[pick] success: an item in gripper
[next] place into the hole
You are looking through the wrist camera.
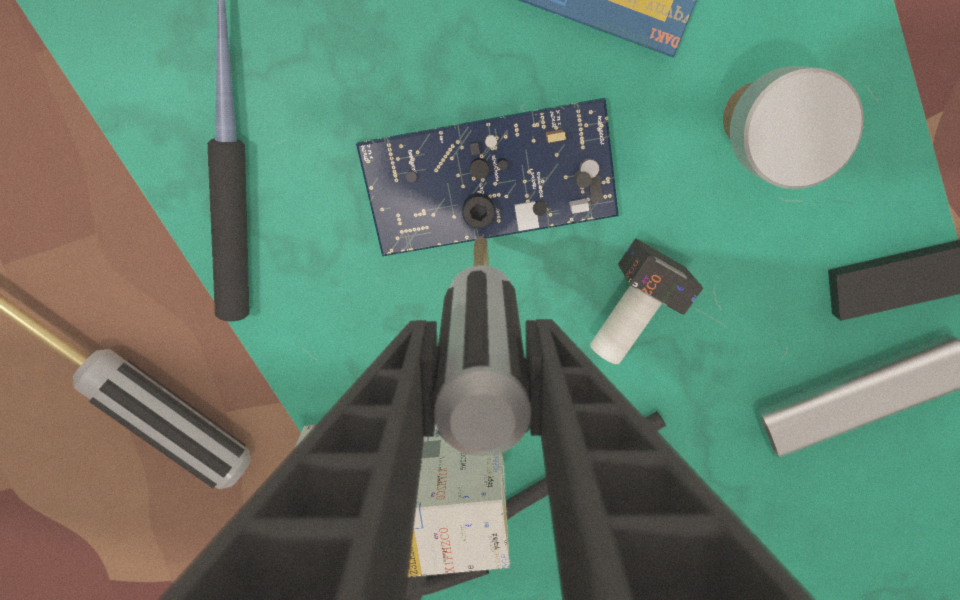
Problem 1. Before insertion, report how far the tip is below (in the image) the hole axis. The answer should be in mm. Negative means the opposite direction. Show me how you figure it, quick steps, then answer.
Tip at (480, 243), hole at (478, 213)
Gap along the axis ≈ 1.7 mm
Pushed straight in, it lands at (480, 241)
Its miss has a component of 28.5 px toward the bottom of the picture
Scale that way ≈ 2.93 px/mm
Offset = 28.5 / 2.93 = 9.7 mm
Answer: 9.7

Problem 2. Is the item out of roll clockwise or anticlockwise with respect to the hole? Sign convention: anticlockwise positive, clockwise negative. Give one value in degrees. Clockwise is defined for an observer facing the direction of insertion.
-9
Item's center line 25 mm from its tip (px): (481, 265)
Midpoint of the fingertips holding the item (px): (481, 356)
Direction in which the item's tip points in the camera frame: [0.00, -0.35, 0.94]
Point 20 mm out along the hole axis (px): (478, 228)
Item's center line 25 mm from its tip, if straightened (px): (481, 265)
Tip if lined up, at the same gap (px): (478, 214)
